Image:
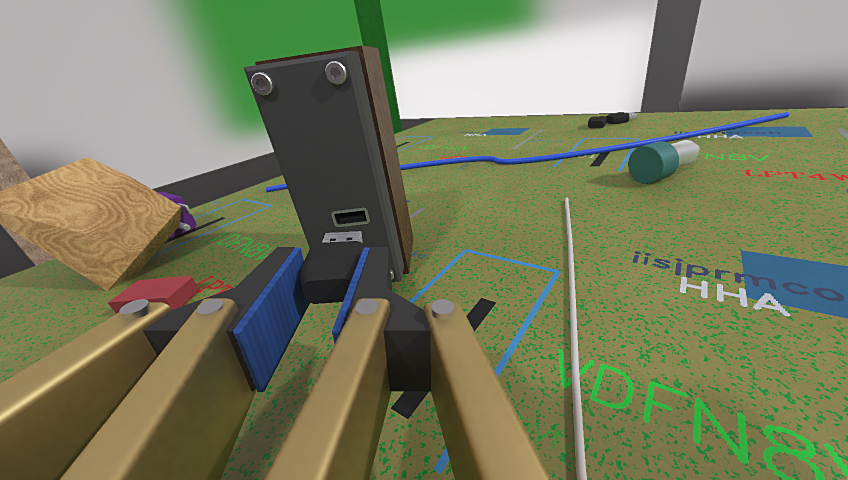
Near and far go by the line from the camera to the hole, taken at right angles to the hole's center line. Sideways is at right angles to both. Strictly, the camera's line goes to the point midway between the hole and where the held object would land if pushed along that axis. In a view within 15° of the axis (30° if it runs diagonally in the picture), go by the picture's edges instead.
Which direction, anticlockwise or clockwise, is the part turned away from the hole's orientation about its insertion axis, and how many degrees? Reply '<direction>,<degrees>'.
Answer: clockwise,7
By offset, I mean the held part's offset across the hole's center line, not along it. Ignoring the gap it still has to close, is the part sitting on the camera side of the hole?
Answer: Yes
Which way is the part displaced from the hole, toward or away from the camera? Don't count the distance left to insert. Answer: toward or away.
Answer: toward
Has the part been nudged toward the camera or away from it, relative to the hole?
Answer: Toward it
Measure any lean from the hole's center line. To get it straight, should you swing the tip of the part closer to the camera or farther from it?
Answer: closer
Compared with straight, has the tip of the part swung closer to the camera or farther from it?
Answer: farther
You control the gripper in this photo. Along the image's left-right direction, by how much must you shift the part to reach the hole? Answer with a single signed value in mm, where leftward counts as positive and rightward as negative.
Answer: +1.3 mm
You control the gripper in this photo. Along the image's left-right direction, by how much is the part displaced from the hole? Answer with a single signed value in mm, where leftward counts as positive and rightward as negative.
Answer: -1.3 mm
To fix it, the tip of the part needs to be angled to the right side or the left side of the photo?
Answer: It needs to be angled to the right side.
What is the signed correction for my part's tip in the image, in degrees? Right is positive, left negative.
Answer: 5°
